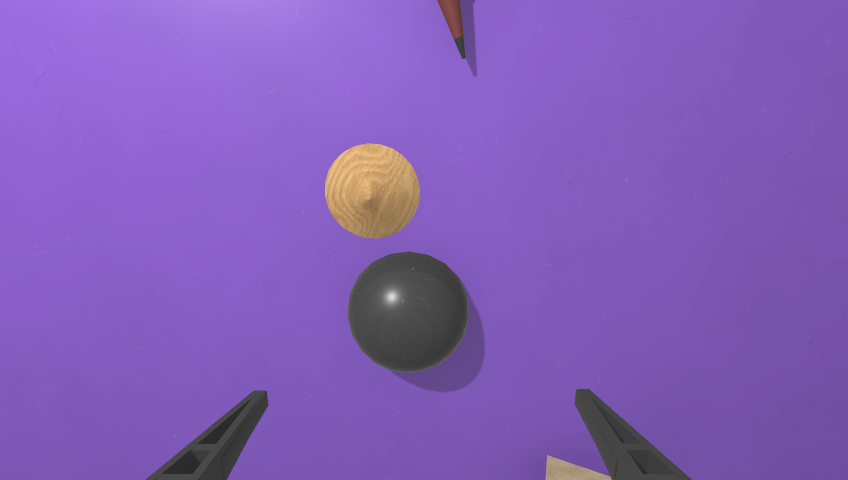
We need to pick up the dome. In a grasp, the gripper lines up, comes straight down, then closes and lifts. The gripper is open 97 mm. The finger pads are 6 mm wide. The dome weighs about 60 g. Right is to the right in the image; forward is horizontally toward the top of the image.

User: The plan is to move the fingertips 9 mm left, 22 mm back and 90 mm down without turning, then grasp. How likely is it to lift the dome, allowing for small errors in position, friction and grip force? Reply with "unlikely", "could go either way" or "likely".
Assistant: unlikely

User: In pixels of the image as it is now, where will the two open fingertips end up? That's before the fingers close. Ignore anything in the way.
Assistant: (318, 330) and (498, 329)
